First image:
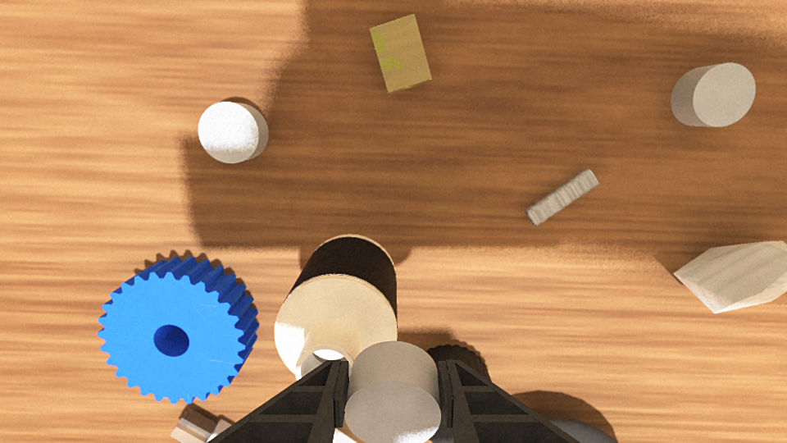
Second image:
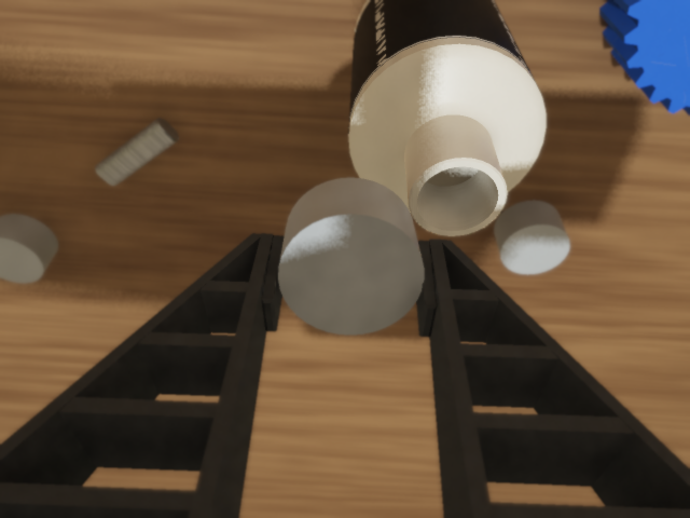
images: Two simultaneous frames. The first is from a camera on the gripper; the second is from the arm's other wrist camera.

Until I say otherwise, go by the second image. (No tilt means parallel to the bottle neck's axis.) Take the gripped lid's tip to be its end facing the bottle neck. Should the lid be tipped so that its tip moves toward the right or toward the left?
Its tip should move toward the right.
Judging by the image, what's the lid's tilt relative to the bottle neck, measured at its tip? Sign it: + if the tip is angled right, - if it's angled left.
-4°
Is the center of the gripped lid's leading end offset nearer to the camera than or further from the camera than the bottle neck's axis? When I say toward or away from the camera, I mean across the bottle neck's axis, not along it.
Further
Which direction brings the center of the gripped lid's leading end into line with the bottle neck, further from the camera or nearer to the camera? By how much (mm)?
0.9 mm nearer
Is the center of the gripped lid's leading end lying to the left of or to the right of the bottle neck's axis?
Left
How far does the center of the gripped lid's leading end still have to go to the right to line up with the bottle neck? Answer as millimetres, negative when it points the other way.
18.7
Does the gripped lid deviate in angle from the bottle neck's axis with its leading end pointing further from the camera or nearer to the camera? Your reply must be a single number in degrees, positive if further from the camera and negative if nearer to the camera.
11
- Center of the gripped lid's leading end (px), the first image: (394, 374)
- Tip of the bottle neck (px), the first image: (326, 372)
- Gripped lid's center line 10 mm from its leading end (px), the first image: (392, 406)
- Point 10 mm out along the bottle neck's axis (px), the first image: (319, 396)
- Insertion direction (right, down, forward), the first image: [0.00, -0.24, 0.97]
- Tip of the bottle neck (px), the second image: (457, 200)
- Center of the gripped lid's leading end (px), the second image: (349, 236)
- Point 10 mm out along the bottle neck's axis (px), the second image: (464, 238)
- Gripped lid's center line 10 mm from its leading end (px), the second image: (350, 268)
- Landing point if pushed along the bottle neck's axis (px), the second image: (350, 213)
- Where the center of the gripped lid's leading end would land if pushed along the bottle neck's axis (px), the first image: (394, 360)
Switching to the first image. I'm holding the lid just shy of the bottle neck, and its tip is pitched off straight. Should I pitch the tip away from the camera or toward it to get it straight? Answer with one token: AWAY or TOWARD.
AWAY
